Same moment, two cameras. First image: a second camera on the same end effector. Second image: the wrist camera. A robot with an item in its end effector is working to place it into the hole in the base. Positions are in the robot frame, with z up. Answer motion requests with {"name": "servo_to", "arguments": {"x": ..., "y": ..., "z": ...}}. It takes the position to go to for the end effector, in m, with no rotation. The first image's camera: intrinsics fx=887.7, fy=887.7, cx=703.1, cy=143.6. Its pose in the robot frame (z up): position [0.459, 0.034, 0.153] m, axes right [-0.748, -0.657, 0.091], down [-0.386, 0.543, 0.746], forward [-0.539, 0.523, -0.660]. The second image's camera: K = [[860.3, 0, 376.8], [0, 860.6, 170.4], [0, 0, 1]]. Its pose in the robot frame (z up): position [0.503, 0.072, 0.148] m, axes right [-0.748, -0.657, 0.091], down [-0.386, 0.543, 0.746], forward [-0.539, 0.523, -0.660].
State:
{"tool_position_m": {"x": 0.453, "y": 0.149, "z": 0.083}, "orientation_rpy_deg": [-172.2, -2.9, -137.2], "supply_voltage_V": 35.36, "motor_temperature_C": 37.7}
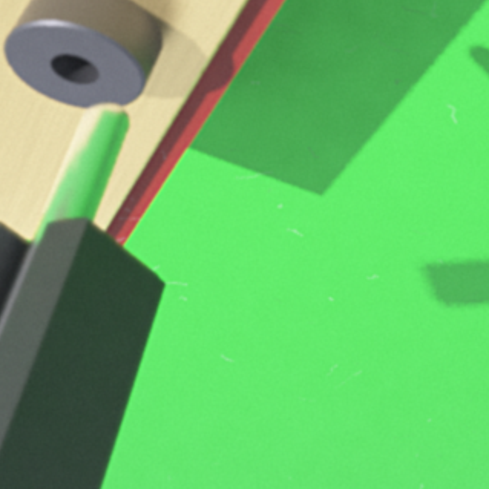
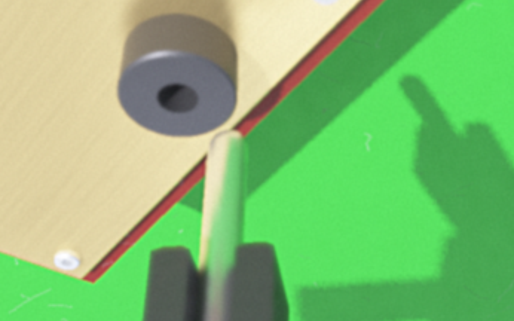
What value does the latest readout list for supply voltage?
35.36 V

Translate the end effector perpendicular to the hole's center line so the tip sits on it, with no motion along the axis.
{"name": "servo_to", "arguments": {"x": 0.459, "y": 0.154, "z": 0.083}}

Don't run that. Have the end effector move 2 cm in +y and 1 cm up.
{"name": "servo_to", "arguments": {"x": 0.453, "y": 0.169, "z": 0.093}}
